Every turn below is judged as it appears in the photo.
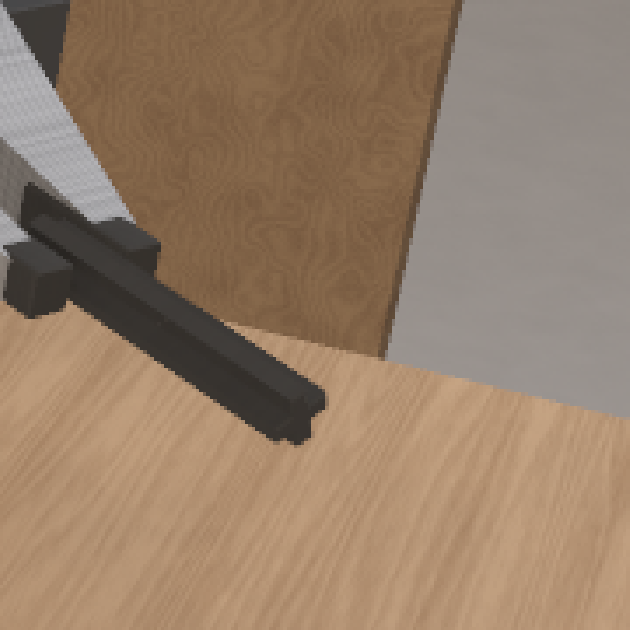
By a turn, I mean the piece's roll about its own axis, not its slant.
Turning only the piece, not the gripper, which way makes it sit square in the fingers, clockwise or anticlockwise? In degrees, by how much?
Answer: clockwise, 23.6 degrees
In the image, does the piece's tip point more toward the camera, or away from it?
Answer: toward
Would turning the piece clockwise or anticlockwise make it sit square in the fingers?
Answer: clockwise
